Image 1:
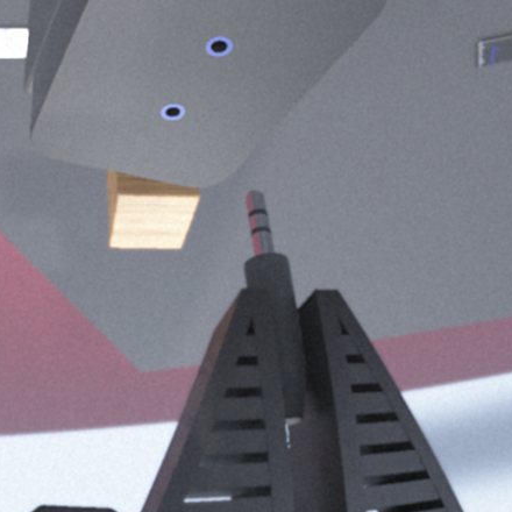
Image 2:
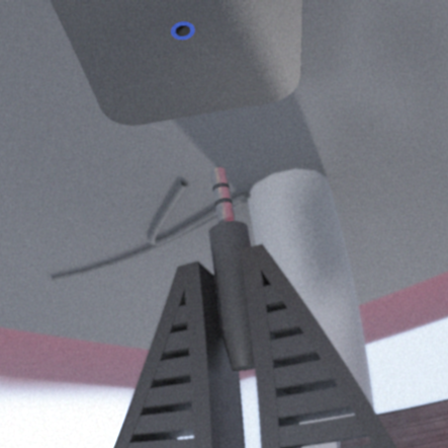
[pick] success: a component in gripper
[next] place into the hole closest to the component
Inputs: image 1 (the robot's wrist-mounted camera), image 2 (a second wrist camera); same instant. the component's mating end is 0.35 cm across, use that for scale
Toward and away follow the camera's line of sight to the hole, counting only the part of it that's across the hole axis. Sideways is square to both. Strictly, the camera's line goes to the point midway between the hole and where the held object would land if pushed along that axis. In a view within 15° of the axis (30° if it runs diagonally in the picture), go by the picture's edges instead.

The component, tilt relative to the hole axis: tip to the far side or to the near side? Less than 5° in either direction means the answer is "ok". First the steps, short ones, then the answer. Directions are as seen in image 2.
If it were straight, the component would be seen about 57° from end-on
It's seen about 57° from end-on
Its back end leans 57 - 57 = 0°
Answer: ok

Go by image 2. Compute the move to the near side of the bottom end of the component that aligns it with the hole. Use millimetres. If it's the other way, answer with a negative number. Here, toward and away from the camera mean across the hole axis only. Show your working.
Image 2: tip at (217, 170), hole at (182, 30)
Image 1: tip at (254, 194), hole at (219, 46)
Let g be the gap along the axis, d the offset away from image 2's camera, and s the offset to the right in image 2
s ≈ 0.9 mm
In image 2 it looks 29.1 mm out along the axis: 0.66 g + 0.75 d = 29.1
In image 1 it looks 26.8 mm out along the axis: 0.67 g - 0.58 d - 0.45 s = 26.8
Solving: g = 42.1 mm, d = 1.7 mm
Answer: +1.7

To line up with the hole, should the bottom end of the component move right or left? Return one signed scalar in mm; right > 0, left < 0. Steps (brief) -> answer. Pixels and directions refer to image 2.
Tip at (217, 170), hole at (182, 30)
Gap along the axis ≈ 42.0 mm
Pushed straight in, it lands at (187, 35)
Its miss has a component of 3.6 px right
Scale that way ≈ 3.9 px/mm
Offset = 3.6 / 3.9 = 0.9 mm
Answer: -0.9
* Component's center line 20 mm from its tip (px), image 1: (271, 296)
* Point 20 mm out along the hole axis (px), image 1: (234, 111)
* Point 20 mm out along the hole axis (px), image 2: (196, 87)
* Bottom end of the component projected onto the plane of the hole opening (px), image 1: (219, 39)
